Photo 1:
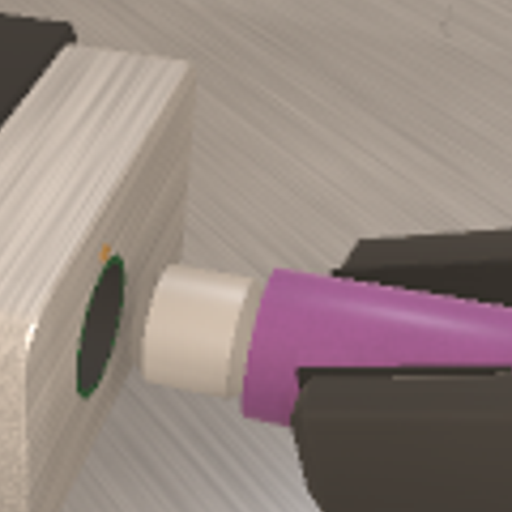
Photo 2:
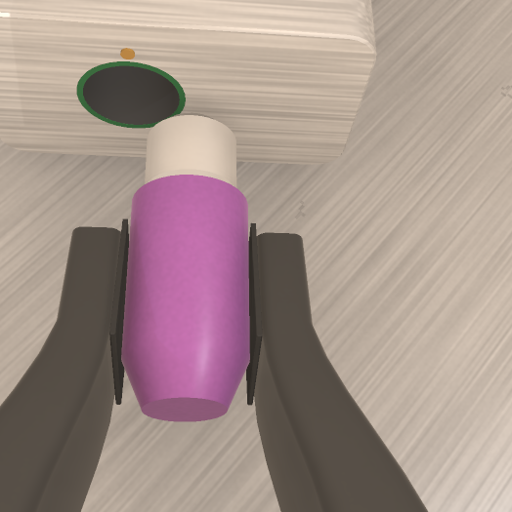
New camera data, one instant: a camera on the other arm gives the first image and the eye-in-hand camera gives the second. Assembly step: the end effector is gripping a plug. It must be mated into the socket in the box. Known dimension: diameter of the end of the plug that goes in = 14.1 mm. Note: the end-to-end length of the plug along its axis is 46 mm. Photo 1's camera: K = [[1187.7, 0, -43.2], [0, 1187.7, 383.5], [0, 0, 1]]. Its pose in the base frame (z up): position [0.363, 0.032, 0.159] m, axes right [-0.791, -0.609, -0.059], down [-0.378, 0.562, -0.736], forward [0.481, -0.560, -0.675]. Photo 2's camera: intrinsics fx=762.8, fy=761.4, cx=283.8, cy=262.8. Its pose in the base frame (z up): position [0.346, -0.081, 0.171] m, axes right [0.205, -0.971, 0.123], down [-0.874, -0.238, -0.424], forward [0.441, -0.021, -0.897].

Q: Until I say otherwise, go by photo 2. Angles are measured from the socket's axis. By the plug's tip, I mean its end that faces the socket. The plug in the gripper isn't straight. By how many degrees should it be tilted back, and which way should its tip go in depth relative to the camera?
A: 2.1°, tip toward the camera
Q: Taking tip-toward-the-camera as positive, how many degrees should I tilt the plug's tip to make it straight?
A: 2.1 degrees
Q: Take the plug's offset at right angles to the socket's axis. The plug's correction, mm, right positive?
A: -10 mm
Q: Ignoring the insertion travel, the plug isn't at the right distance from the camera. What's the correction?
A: Bring it closer to the camera.
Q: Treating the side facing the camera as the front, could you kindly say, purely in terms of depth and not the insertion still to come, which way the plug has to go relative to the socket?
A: Toward the front
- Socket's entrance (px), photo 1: [101, 327]
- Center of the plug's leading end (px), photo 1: [142, 319]
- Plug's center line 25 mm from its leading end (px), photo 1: [360, 362]
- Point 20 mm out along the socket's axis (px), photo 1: [282, 369]
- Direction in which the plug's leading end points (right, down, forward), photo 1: [-0.91, -0.21, 0.36]
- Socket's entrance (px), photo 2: [131, 96]
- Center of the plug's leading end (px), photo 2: [192, 132]
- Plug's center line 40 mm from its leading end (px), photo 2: [185, 369]
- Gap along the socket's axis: 0.002 m
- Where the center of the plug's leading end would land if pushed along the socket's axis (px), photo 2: [192, 121]
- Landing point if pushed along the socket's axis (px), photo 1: [125, 316]
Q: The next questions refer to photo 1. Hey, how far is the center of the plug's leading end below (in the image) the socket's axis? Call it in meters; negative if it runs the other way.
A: -0.002
